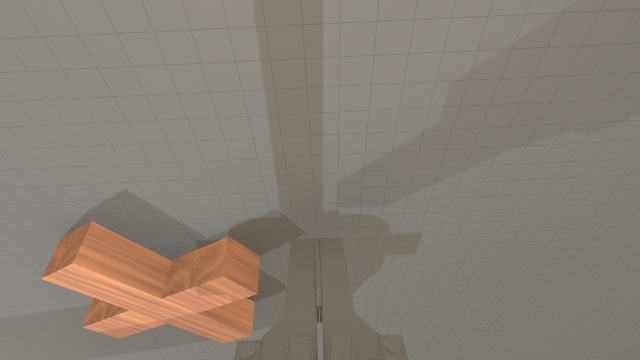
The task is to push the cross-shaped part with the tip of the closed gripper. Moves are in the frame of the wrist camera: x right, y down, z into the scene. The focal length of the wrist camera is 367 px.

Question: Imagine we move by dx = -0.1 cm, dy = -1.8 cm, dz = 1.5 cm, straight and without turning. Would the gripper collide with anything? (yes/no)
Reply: yes

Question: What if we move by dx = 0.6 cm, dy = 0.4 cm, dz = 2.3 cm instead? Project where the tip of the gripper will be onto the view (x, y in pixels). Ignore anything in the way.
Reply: (329, 247)

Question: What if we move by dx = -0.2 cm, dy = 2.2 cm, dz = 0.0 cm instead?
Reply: (310, 307)

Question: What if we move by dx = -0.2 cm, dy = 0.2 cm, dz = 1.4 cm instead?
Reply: (313, 247)
